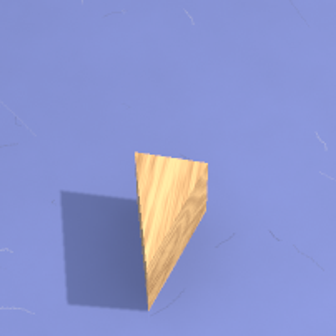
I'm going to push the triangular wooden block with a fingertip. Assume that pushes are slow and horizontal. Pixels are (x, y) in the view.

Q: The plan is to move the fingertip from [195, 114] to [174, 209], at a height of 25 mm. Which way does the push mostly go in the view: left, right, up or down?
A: down

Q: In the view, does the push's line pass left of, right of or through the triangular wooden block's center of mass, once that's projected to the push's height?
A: Right of it

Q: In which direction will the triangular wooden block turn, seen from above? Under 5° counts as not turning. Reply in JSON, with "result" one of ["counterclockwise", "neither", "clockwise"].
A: {"result": "clockwise"}
